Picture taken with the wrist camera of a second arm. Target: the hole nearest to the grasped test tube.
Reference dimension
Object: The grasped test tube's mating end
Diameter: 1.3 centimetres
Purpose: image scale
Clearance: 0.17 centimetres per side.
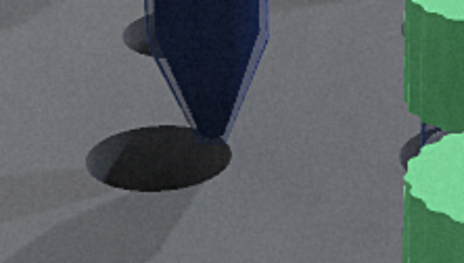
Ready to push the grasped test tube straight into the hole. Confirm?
Not yet. Shift the grasped test tube 6.1 mm left and 1.3 mm to the far side. Then slide it straight in.
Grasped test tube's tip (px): x=212, y=139
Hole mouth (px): x=158, y=157
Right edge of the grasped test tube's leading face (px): x=227, y=138
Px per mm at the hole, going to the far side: 4.0
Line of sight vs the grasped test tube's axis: 64°
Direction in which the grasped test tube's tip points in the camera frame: [0.08, 0.80, 0.59]
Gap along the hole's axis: 2.5 mm
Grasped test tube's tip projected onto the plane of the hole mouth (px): x=213, y=159
